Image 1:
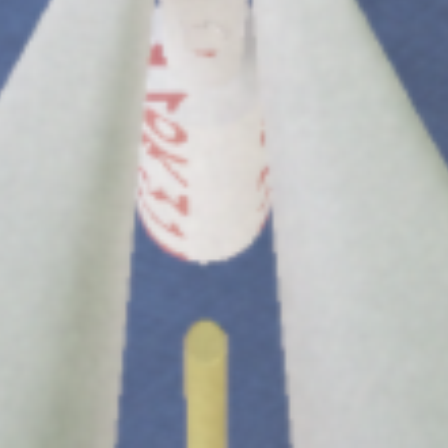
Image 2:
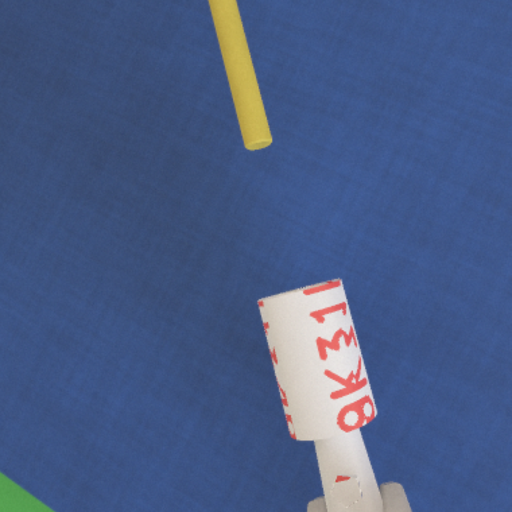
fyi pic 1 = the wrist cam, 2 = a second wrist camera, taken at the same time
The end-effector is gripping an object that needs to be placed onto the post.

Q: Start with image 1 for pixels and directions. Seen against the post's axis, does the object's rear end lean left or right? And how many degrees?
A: 0°
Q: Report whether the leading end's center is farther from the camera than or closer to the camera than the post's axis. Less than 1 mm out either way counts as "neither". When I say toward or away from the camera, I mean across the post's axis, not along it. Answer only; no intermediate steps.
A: farther
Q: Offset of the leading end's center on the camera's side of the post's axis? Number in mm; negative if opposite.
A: -3
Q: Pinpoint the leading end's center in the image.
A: [204, 189]
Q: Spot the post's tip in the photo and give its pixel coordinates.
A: [206, 341]
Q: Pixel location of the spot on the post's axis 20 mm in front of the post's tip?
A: [206, 248]
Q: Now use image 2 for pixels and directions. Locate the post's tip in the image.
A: [259, 145]
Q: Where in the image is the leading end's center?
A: [299, 288]
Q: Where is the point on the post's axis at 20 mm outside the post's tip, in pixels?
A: [286, 252]
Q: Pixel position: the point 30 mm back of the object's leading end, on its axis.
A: [343, 461]
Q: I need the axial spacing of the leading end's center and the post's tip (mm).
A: 27 mm
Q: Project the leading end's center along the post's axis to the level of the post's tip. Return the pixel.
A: [263, 148]
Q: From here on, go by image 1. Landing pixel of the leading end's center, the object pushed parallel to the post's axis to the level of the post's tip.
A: [204, 318]
